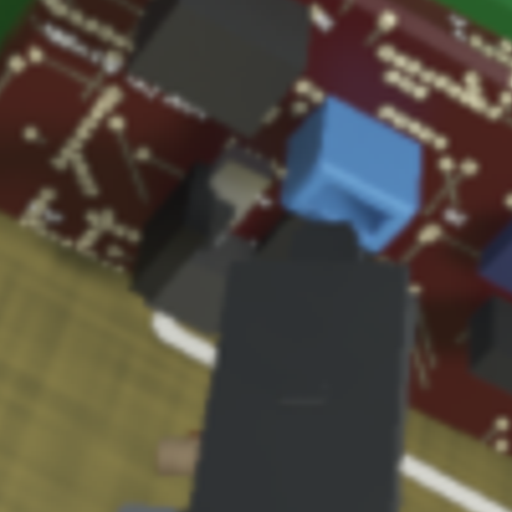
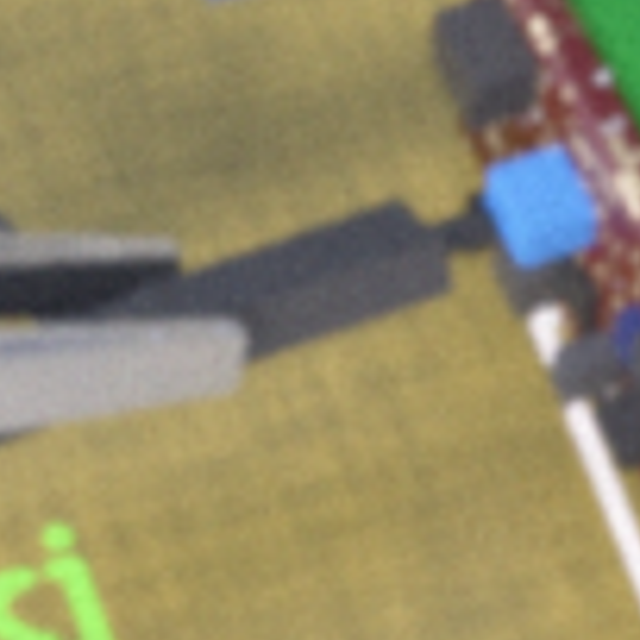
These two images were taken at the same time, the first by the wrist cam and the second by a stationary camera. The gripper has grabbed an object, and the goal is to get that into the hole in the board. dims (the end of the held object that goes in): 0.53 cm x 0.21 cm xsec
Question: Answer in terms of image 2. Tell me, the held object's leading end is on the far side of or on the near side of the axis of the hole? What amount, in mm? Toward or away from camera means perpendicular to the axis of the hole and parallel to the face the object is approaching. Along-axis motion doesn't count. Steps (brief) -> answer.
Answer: Image 2: tip at [489, 222], hole at [505, 219]
Image 1: tip at [329, 226], hole at [348, 210]
Let g be the gap along the axis, d the offset away from image 2's camera, and s the offset downward in image 2
s ≈ -0.2 mm
In image 2 it looks 1.6 mm out along the axis: 0.96 g + 0.28 d = 1.6
In image 1 it looks -1.3 mm across the axis (right is positive): -0.85 d + 0.53 s = -1.3
Solving: g = 1.3 mm, d = 1.4 mm
Answer: far side, 1.4 mm
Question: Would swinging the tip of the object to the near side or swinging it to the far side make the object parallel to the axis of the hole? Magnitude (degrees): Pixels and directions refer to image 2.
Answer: 0 degrees
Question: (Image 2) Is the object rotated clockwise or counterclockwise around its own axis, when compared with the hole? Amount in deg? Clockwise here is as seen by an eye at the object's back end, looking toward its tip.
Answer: counterclockwise, 36 degrees
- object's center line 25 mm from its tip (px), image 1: [299, 488]
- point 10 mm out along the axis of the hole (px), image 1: [339, 304]
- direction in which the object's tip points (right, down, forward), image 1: [0.03, -0.61, 0.79]
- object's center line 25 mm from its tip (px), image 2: [265, 300]
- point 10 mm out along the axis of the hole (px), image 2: [415, 250]
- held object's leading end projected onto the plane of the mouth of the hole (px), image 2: [500, 218]
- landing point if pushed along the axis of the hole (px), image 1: [330, 214]
